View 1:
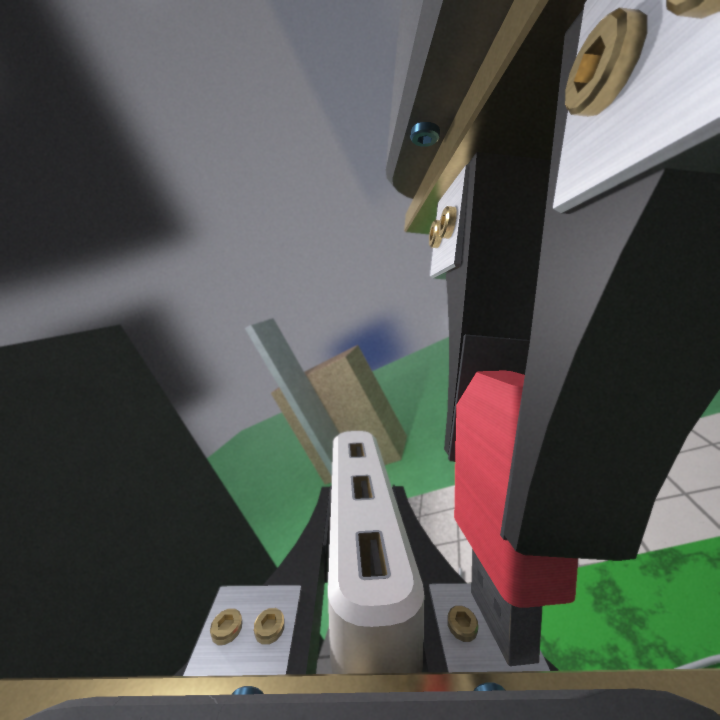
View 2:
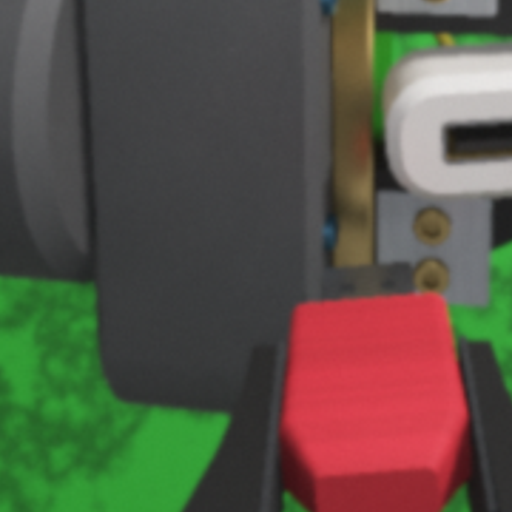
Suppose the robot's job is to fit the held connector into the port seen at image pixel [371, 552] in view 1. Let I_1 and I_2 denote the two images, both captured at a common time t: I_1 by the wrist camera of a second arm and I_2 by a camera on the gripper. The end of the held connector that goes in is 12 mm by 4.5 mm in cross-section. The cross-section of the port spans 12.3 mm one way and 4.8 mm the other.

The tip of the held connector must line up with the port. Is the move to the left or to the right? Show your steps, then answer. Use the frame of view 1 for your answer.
Tip at (501, 624), port at (371, 552)
Gap along the axis ≈ 0.8 mm
Pushed straight in, it lands at (500, 628)
Its miss has a component of 129.0 px to the right
Scale that way ≈ 5.75 px/mm
Offset = 129.0 / 5.75 = 22.4 mm
=> left
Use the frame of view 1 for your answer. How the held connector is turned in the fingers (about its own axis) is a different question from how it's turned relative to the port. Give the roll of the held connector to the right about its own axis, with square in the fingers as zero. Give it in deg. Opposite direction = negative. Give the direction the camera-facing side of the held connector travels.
3
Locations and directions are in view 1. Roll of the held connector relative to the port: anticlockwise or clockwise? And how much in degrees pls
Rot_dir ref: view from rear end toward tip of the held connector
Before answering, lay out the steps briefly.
Across its tip, its midline runs from (487, 625) to (515, 622)
Matched to the port, that would run from (486, 625) to (515, 623)
So it's rolled about 1° anticlockwise
=> 1 degree anticlockwise
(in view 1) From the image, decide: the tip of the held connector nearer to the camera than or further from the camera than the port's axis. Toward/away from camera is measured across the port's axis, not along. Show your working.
View 1: tip at (501, 624), port at (371, 552)
View 2: tip at (368, 279), port at (492, 140)
Let g be the gap along the axis, d the offset away from view 1's camera, and s the offset to the right in view 1
s ≈ 22.4 mm
In view 1 it looks -9.3 mm out along the axis: 0.78 g + 0.61 d - 0.12 s = -9.3
In view 2 it looks -22.7 mm across the axis (right is positive): 0.81 d - 0.58 s = -22.7
Solving: g = 0.9 mm, d = -12.0 mm
=> nearer
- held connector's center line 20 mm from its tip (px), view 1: (506, 502)
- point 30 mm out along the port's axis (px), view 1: (369, 411)
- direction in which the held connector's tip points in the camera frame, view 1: [0.02, 0.99, 0.13]
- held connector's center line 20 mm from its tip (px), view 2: (372, 372)
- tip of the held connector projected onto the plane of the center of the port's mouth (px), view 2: (368, 276)
